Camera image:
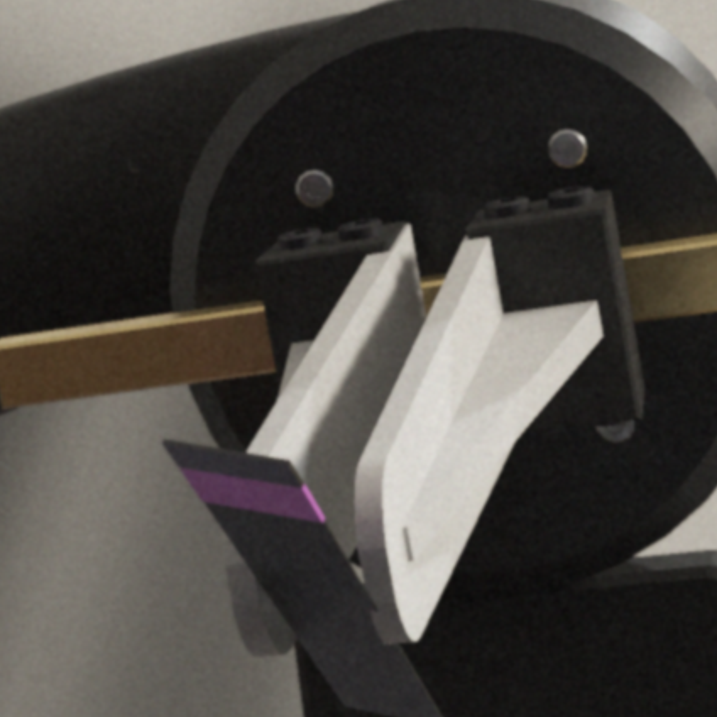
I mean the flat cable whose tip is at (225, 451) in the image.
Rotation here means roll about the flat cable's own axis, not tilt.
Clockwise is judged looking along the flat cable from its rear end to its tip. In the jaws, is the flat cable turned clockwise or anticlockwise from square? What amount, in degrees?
17 degrees anticlockwise
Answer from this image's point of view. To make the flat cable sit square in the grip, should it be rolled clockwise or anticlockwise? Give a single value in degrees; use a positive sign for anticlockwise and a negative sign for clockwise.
17
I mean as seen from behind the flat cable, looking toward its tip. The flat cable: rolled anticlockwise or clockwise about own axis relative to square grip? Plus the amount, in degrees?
17 degrees anticlockwise
